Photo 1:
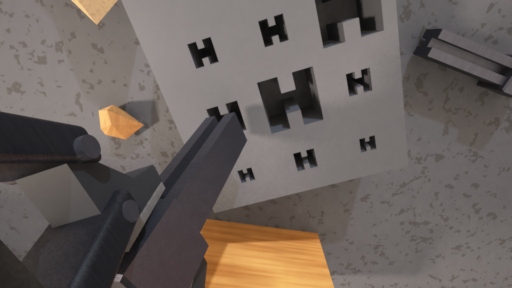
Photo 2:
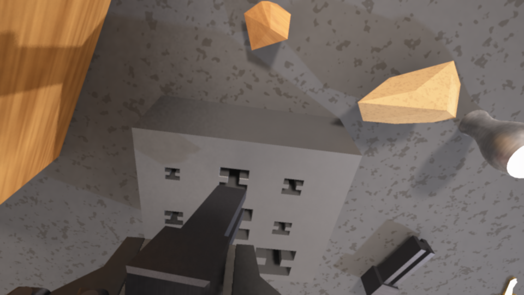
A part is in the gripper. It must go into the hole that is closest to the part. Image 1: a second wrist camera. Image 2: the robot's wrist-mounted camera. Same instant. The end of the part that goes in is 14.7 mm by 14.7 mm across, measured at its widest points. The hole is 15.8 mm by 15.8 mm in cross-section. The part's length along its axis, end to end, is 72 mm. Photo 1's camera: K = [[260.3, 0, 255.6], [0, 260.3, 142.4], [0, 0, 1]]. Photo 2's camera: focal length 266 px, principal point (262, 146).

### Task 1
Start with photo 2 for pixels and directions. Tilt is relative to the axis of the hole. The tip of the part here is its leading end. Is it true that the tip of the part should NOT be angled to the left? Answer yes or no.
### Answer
no
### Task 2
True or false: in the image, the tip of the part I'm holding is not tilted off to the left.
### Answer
True
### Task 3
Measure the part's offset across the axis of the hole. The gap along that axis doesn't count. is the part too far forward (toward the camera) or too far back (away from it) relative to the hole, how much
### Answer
too far back, 1.6 mm
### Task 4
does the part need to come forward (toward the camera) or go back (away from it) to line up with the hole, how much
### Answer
forward, 1.6 mm
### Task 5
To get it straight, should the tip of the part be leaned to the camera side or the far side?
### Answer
Lean it 19° to the camera side.
